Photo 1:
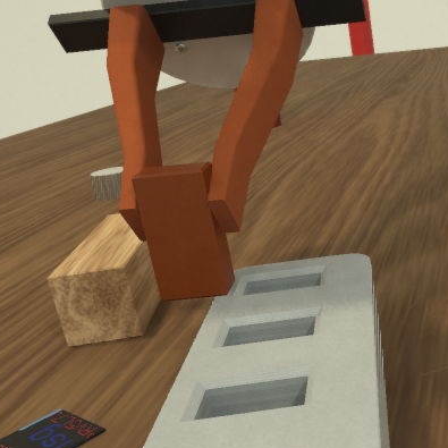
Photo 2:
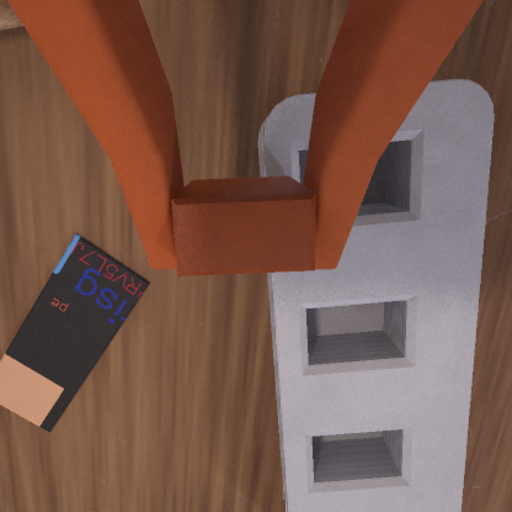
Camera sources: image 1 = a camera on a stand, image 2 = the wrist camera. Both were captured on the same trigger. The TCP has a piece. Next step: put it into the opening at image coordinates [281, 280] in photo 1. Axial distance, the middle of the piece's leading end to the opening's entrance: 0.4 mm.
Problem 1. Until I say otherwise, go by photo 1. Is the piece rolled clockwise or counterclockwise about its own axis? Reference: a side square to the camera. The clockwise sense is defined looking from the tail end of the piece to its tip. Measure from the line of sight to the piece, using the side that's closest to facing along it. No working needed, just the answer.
clockwise

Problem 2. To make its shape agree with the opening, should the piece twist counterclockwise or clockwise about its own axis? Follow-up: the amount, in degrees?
counterclockwise, 3°

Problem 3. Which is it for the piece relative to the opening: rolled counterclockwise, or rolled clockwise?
clockwise

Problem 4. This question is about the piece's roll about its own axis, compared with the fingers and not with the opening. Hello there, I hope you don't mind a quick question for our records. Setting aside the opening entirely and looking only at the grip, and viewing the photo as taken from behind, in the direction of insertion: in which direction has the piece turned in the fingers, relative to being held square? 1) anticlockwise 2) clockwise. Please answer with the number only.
1

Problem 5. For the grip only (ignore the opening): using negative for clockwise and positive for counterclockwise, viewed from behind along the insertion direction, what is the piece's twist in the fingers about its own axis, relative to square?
2°

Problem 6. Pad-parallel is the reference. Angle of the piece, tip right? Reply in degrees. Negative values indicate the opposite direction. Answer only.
-1

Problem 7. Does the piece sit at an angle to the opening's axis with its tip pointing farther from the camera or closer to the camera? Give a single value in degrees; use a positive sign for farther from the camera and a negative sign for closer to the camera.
1

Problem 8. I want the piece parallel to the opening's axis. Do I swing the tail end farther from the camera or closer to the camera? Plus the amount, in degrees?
farther, 1°

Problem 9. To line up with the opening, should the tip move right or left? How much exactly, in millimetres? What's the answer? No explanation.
right, 27 mm
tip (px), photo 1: [199, 292]
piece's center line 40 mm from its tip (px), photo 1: [173, 175]
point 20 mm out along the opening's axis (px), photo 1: [271, 223]
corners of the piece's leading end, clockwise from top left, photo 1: [173, 289], [232, 283], [226, 295], [165, 301]
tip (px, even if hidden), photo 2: [241, 204]
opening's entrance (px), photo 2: [357, 182]
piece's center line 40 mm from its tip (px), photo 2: [244, 234]
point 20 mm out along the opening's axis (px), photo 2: [380, 188]
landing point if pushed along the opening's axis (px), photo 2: [241, 204]
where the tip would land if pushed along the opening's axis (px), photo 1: [199, 293]
